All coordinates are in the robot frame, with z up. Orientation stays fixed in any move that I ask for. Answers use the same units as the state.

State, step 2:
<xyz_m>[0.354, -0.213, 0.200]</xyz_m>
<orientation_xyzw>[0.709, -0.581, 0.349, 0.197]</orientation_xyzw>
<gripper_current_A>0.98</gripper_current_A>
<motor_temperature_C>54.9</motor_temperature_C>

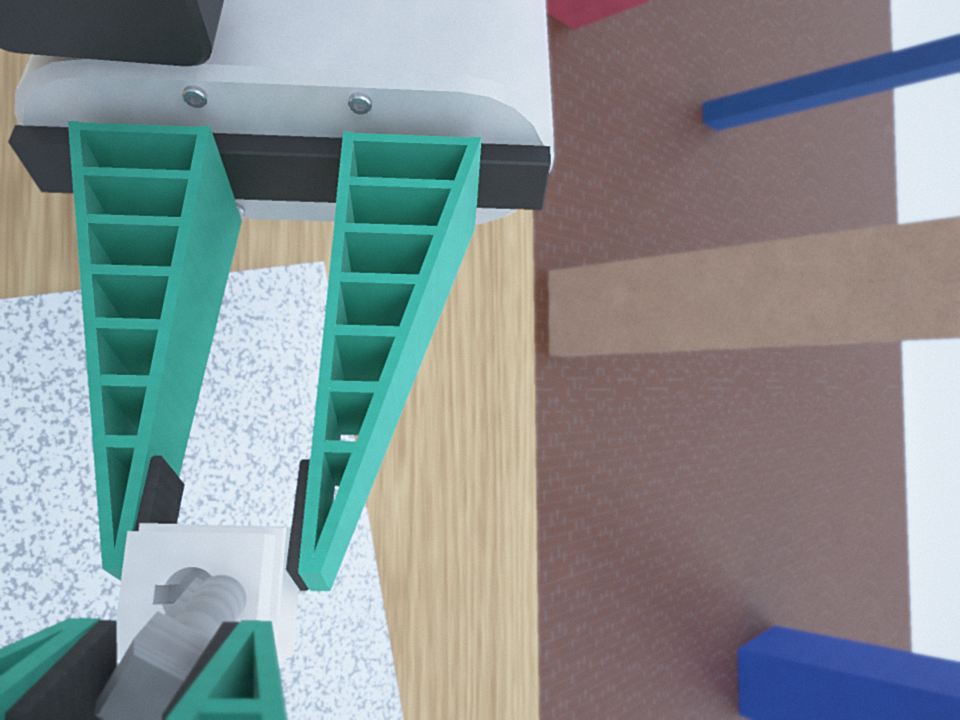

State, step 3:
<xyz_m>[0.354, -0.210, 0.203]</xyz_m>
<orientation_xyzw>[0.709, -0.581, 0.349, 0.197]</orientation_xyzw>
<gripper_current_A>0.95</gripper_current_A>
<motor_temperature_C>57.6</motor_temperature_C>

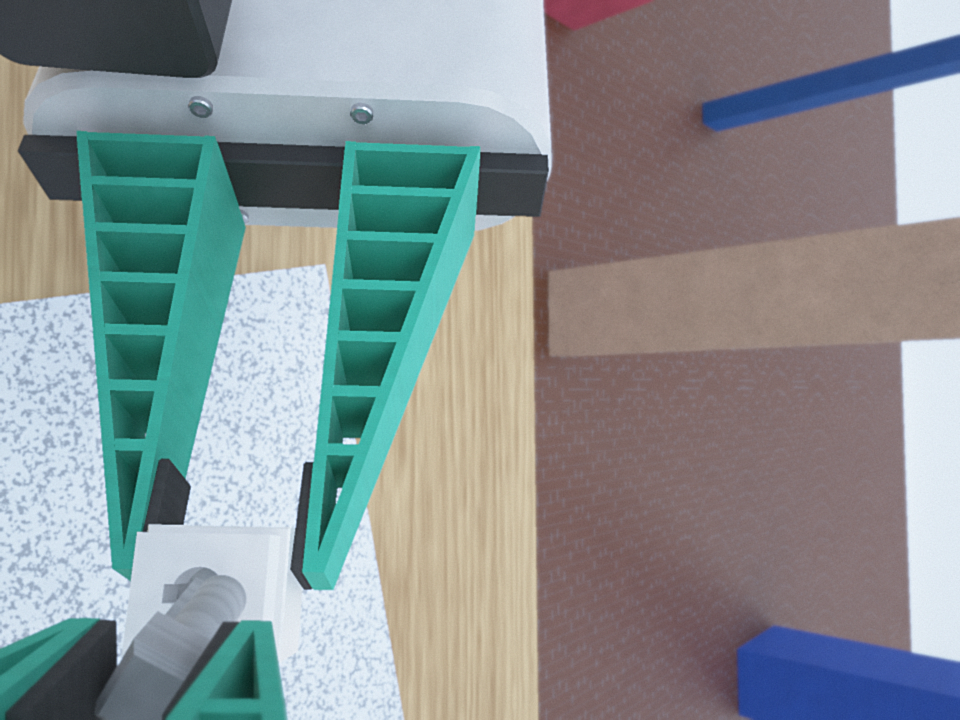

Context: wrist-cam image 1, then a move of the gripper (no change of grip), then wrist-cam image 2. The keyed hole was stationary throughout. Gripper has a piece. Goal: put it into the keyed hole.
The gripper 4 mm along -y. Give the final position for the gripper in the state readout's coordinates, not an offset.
[0.354, -0.214, 0.203]

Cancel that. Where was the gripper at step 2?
[0.354, -0.213, 0.200]
